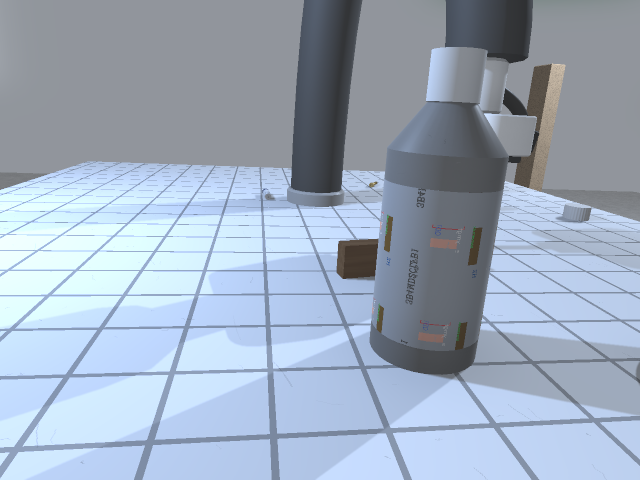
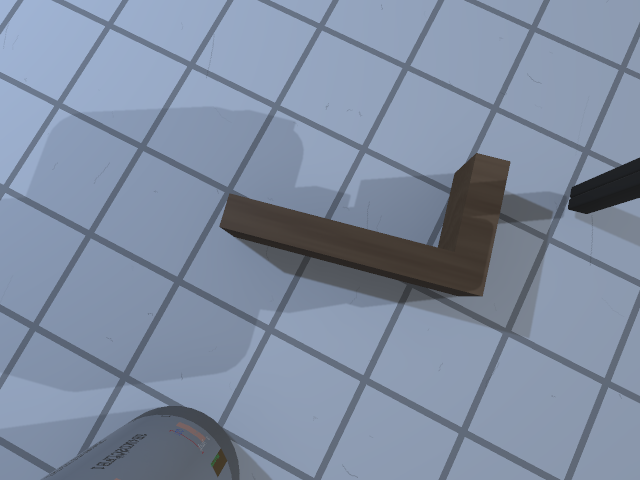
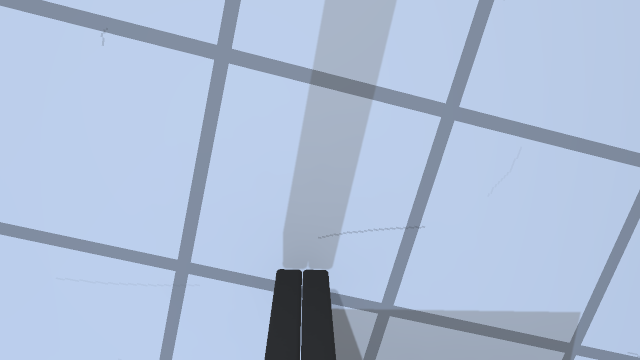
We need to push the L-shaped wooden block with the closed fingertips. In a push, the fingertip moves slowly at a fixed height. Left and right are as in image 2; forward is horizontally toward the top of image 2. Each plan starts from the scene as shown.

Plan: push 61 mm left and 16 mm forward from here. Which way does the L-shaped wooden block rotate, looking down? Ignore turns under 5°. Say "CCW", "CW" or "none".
CCW

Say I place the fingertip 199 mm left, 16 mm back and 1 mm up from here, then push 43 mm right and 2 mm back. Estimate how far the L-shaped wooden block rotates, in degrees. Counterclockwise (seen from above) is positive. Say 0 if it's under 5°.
0

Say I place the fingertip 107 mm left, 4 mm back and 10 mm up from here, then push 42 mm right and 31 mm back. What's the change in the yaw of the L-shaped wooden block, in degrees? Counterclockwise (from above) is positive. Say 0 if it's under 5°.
-7

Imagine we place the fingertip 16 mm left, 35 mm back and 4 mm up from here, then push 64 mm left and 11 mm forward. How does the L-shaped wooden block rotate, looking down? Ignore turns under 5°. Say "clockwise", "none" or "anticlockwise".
none

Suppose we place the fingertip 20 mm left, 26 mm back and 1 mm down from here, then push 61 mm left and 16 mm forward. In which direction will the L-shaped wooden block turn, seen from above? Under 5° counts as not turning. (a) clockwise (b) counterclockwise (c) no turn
b

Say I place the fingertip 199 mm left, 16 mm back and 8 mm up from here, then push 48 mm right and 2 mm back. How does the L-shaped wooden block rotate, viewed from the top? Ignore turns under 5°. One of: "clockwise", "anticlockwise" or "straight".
straight
